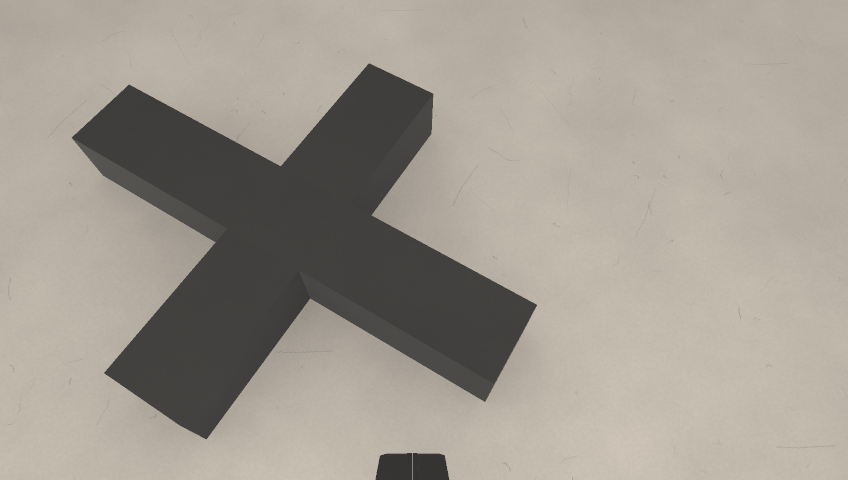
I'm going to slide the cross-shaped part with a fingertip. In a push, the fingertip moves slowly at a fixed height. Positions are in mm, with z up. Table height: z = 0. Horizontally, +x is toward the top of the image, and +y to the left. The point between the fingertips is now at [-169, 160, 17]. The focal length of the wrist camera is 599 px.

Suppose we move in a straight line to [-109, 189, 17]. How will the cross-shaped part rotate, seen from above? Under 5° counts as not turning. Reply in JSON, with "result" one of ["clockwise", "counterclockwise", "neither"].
{"result": "counterclockwise"}
